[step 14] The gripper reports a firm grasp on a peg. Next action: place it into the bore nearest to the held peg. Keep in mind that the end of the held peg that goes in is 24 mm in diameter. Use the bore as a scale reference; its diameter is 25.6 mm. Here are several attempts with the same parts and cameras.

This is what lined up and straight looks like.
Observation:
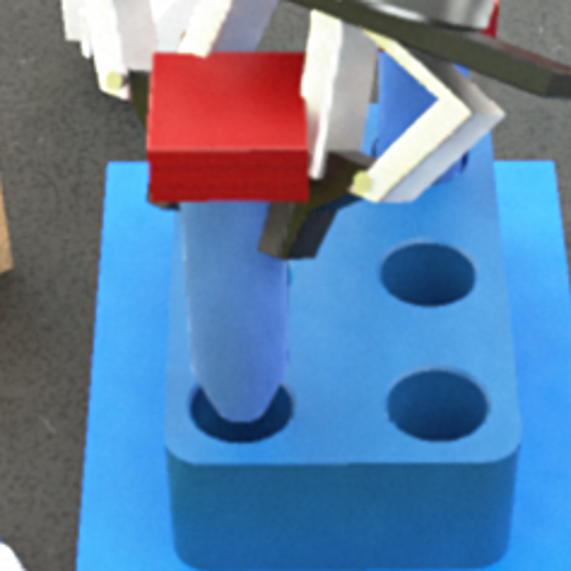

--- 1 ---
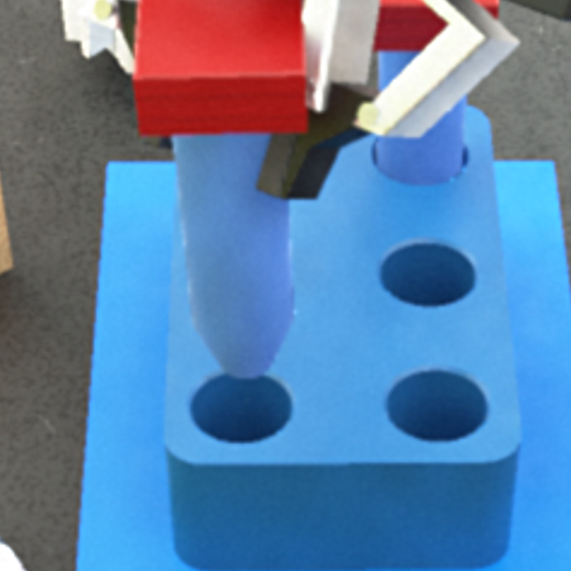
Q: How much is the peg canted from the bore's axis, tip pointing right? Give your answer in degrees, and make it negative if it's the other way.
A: 2
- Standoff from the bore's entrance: 26.3 mm

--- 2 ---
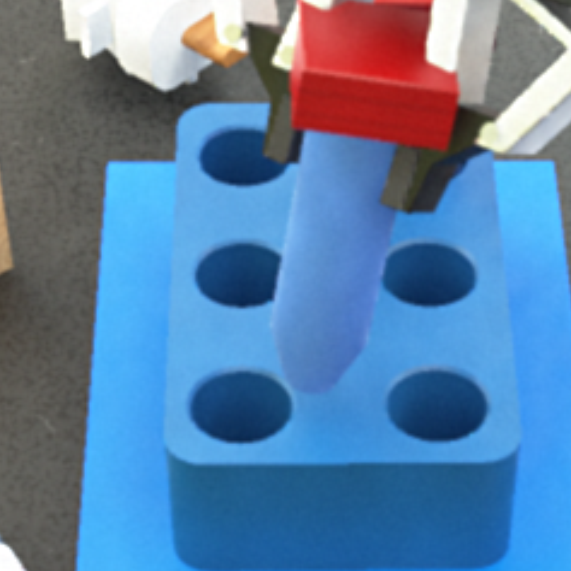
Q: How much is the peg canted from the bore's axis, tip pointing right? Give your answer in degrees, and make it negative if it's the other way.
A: -10
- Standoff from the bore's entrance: 8.7 mm

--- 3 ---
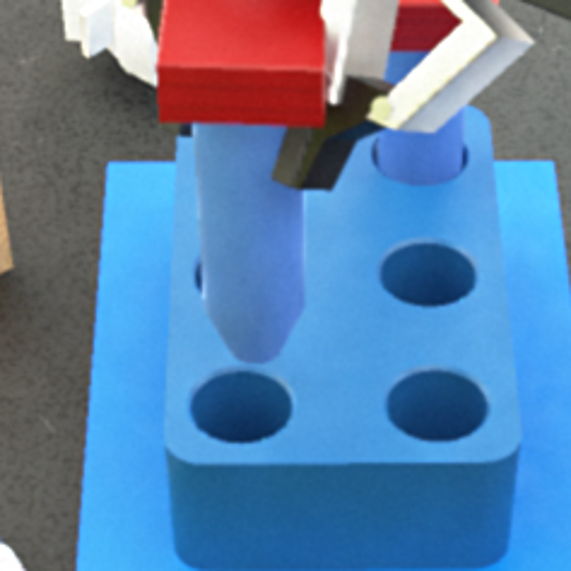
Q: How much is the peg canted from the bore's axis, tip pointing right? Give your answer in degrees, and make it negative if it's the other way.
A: 0
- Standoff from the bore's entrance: 22.6 mm

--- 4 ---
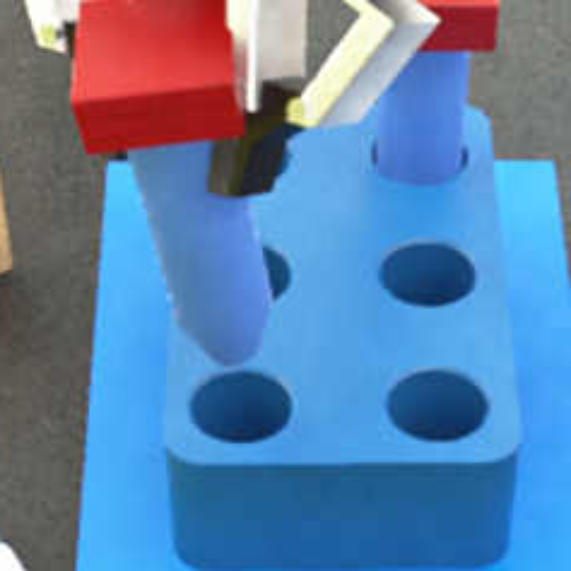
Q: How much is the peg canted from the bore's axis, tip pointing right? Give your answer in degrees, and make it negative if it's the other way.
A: 9
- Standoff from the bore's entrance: 15.9 mm

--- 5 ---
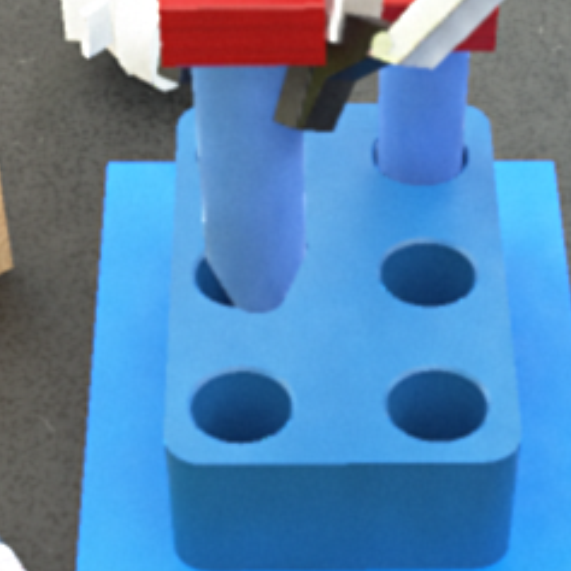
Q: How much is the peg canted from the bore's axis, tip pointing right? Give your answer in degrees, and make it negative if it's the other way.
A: 1
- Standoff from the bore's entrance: 29.0 mm
